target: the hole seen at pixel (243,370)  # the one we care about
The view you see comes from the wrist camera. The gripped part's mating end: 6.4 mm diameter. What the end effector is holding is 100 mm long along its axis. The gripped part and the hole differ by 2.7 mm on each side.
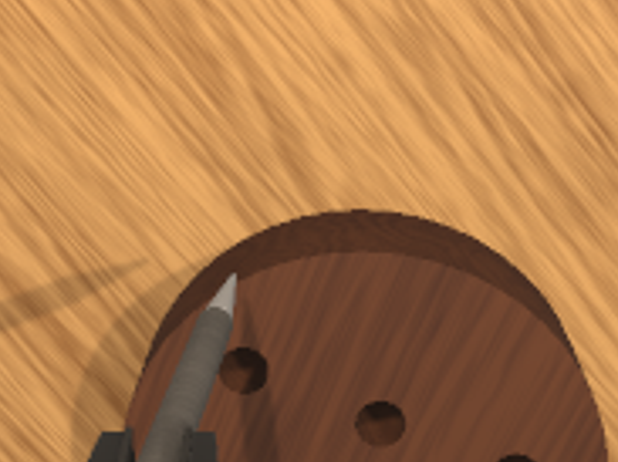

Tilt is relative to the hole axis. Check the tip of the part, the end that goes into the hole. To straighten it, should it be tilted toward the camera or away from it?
Toward the camera
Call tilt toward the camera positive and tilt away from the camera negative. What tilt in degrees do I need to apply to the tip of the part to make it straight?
+2°
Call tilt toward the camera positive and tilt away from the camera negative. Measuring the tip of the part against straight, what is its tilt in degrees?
-2°
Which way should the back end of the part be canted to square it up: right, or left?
It should be canted right.
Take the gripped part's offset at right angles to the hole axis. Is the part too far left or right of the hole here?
left
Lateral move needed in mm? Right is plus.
6 mm
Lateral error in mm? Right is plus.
-6 mm
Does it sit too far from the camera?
No.
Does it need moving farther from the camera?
Yes.
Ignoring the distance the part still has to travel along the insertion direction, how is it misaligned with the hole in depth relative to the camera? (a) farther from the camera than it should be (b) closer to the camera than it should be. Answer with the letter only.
b
